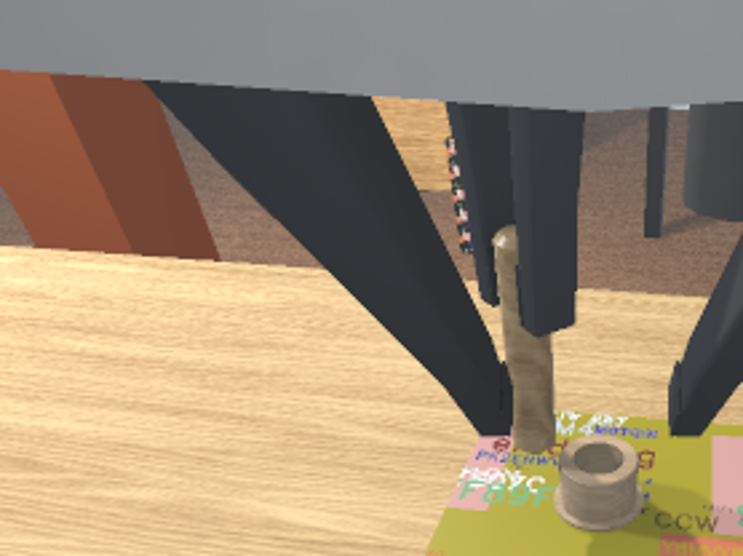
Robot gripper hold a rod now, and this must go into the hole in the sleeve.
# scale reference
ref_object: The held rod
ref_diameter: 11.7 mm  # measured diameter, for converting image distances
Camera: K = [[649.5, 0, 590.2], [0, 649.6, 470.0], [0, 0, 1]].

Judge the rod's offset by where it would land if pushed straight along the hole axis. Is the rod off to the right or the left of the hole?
It's off to the left.

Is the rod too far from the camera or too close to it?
Too far from the camera, by 5 mm.

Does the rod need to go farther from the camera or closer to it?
Closer to the camera, by 5 mm.

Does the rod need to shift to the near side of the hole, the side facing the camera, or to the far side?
near
